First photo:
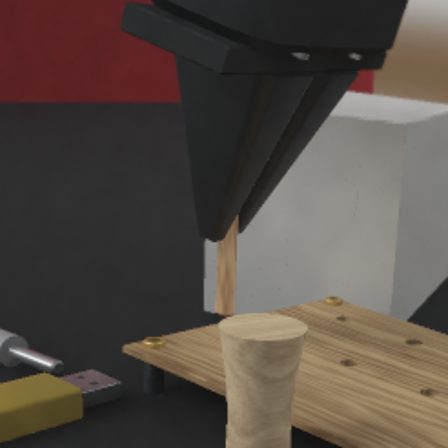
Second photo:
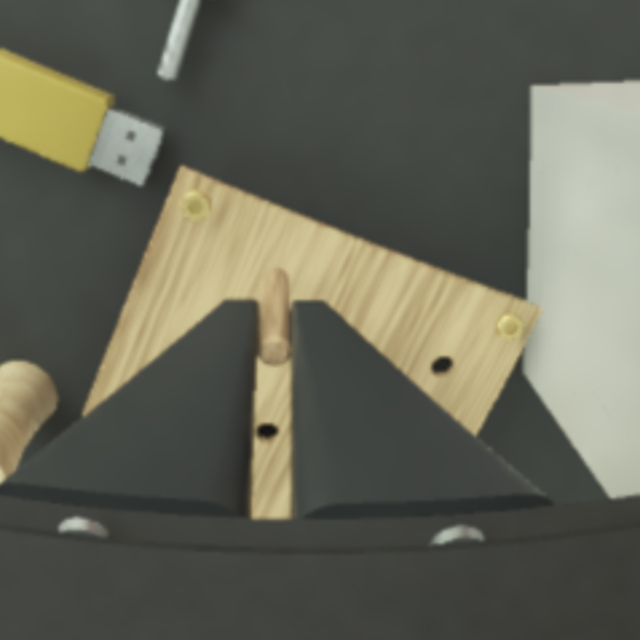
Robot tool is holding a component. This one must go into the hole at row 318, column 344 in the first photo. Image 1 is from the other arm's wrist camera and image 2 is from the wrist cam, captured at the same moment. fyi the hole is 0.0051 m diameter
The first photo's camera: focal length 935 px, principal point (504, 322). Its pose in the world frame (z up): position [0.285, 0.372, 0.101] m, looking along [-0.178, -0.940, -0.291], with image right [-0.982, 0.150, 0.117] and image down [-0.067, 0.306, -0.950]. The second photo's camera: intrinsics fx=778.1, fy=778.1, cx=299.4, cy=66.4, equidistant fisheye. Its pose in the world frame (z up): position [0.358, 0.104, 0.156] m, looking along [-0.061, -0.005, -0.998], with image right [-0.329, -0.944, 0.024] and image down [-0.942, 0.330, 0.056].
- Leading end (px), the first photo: (225, 313)
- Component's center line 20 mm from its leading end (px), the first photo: (227, 242)
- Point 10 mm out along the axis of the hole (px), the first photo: (346, 287)
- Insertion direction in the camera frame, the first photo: [-0.12, 0.95, 0.29]
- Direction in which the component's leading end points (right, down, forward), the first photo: [-0.11, 0.95, 0.29]
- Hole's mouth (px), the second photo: (442, 367)
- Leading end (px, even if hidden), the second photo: (275, 278)
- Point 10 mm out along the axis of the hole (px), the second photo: (452, 388)
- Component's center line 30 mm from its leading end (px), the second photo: (274, 342)
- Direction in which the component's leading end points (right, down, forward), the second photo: [-0.03, -0.05, 1.00]
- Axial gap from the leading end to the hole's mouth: 7.0 mm
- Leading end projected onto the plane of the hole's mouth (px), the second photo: (275, 266)
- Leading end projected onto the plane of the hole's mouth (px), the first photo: (224, 337)
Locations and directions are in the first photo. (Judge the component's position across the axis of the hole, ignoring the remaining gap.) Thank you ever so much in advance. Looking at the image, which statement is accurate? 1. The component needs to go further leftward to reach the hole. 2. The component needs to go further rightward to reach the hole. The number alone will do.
2
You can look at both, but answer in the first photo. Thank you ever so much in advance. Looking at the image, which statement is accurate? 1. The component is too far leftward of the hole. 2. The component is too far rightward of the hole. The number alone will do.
1
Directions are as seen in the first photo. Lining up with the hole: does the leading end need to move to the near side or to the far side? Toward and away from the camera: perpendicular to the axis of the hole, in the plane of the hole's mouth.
Far side
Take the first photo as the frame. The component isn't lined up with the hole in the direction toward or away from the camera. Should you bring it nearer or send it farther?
Farther
